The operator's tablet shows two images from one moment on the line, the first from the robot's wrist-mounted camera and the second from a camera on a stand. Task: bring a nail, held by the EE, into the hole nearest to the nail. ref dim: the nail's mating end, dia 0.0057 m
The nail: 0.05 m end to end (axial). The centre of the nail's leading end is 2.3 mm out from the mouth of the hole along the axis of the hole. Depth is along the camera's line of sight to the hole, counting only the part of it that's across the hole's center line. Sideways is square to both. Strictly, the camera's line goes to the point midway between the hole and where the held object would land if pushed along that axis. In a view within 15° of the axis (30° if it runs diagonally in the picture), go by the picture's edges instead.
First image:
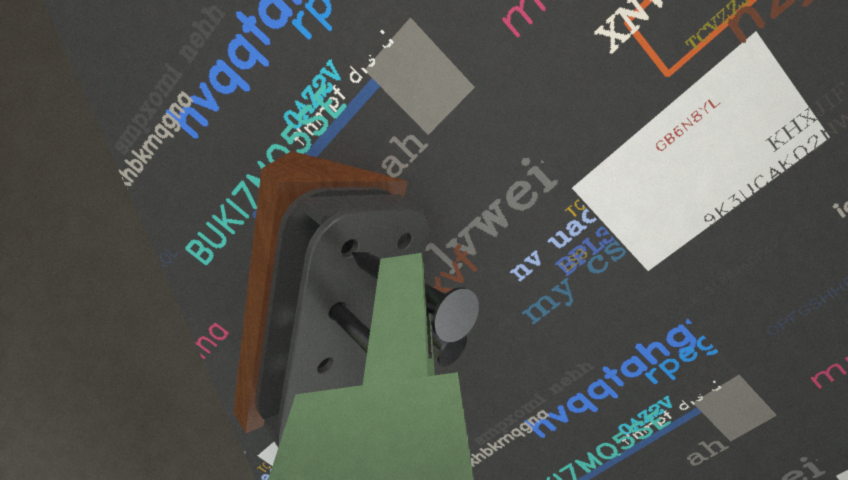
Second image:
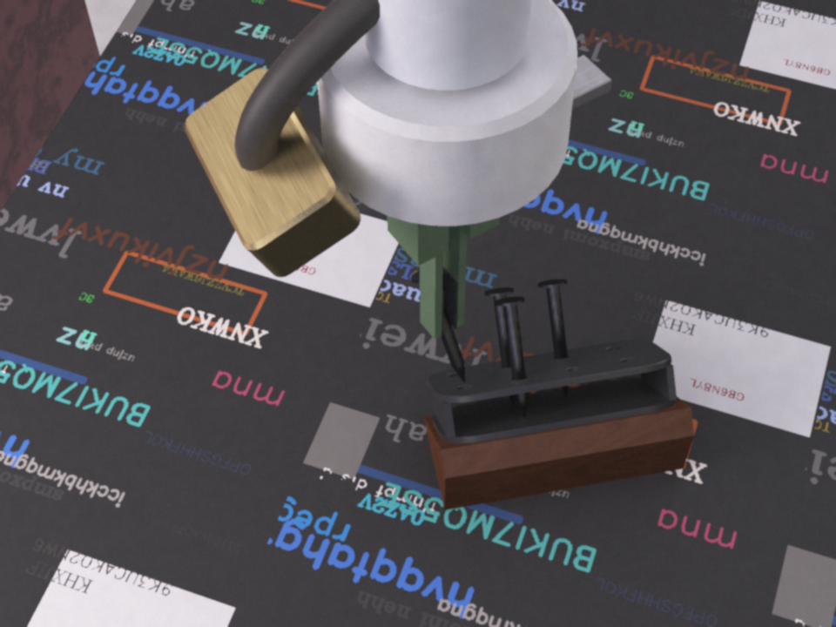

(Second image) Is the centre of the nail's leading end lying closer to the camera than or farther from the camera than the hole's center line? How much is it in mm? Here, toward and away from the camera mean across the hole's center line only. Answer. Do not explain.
0.5 mm closer

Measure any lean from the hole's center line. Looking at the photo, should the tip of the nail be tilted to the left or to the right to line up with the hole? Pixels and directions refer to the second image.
To the left.

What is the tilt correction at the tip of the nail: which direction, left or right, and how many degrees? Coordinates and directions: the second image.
Left, 11°

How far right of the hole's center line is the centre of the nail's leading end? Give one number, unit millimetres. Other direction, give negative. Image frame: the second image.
0.4

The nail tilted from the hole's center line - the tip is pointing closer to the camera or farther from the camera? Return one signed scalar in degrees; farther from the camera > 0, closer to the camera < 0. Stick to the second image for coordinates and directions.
10

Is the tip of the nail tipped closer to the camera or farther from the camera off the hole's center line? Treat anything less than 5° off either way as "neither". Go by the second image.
farther
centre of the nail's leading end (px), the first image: x=353, y=253
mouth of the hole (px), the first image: x=350, y=248
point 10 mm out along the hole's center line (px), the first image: x=369, y=263
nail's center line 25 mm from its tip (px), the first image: x=396, y=279
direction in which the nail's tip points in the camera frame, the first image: [-0.58, -0.25, 0.77]
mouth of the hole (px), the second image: x=464, y=387
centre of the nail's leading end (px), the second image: x=464, y=381
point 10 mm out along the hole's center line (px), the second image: x=461, y=363
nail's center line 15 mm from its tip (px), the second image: x=453, y=350
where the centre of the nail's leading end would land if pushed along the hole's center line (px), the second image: x=465, y=387
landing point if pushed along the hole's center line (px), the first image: x=348, y=249
